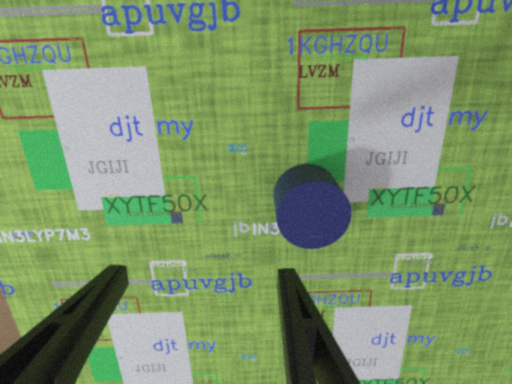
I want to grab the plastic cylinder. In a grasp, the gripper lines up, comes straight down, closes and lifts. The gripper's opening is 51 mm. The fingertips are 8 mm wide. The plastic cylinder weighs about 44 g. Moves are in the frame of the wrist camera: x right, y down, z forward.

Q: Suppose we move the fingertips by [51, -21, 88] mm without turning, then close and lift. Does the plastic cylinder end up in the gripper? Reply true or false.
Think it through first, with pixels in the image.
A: Open fingertips: [267, 203] and [350, 205]
Their height above the table: 19 mm
Way in: clear.
The fingers overlap it by 15 mm from their tips.
Width at the pads: 42 mm
Once gripped, the pads press on it head-on.
Weight: about 44 g
Center of mass: [309, 204], 1 mm horizontally from the middle of where it's gripped
The pads can hold that.
Answer: true
